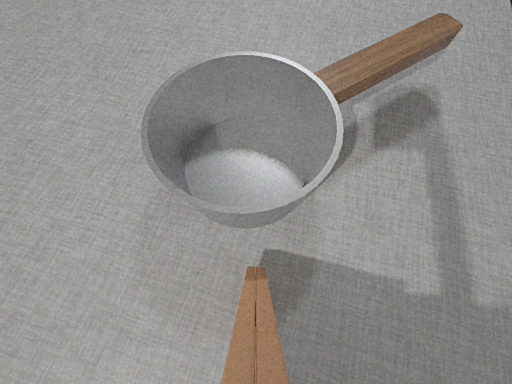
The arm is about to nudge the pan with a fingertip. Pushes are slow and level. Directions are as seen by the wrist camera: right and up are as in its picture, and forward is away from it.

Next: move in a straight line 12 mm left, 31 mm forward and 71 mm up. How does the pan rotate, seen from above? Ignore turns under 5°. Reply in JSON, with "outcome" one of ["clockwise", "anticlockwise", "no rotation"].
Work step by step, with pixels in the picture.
The push goes from (255, 274) to (238, 162).
In the picture, it goes mostly up.
The center of mass is at (258, 143). Projected to the push's height, it's at (258, 151).
The push's line passes left of the center of mass.
Pushing up, left of the center of mass, turns it clockwise.
Answer: {"outcome": "clockwise"}

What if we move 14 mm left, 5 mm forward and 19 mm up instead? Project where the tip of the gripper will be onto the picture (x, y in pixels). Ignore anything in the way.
(232, 240)
